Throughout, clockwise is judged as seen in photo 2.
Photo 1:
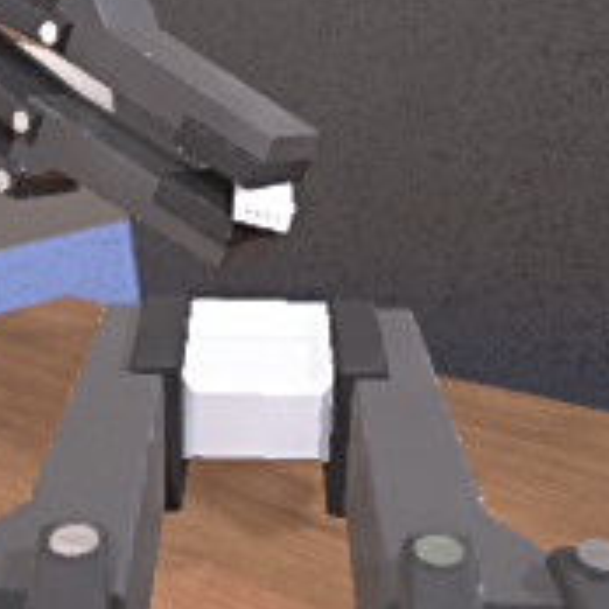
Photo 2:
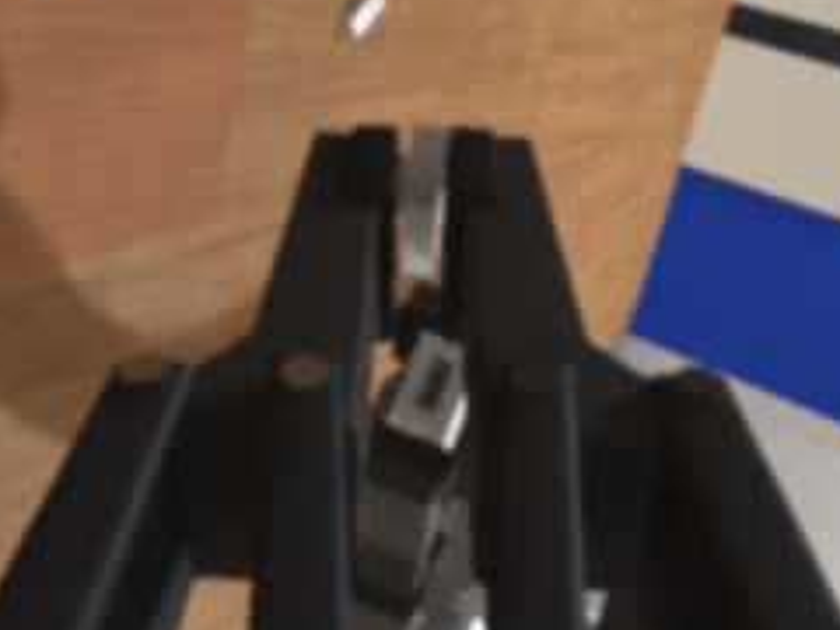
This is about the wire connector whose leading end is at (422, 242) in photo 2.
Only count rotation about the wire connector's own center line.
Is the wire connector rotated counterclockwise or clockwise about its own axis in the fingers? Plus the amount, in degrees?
clockwise, 7°
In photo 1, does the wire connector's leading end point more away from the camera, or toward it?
toward
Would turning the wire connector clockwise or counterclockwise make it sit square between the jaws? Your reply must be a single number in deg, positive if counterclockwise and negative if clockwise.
+7
